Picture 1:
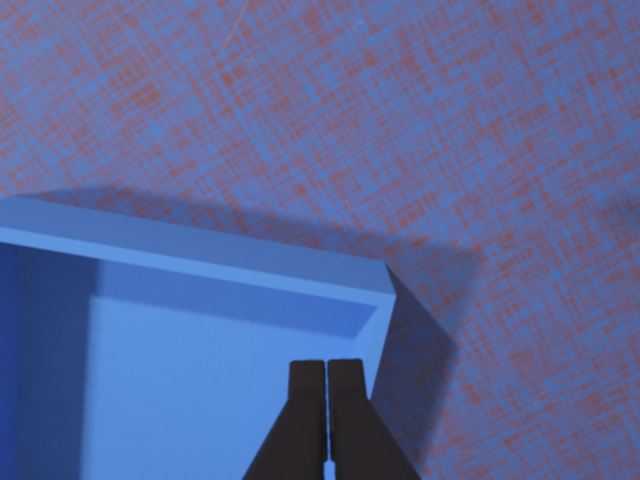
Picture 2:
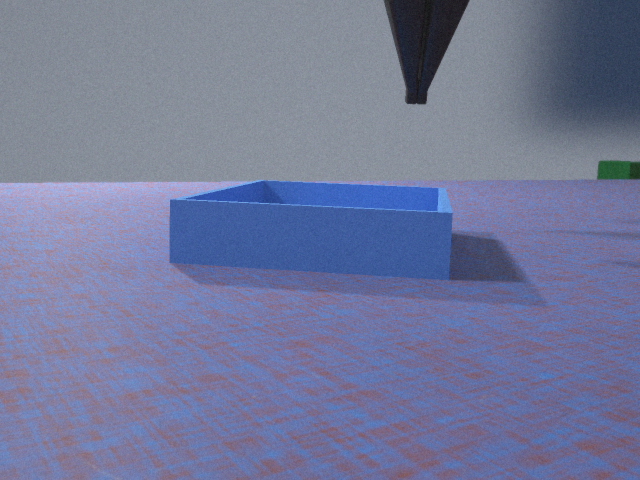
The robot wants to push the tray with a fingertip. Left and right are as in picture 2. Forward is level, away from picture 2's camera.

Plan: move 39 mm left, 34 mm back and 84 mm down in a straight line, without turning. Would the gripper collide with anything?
Yes.
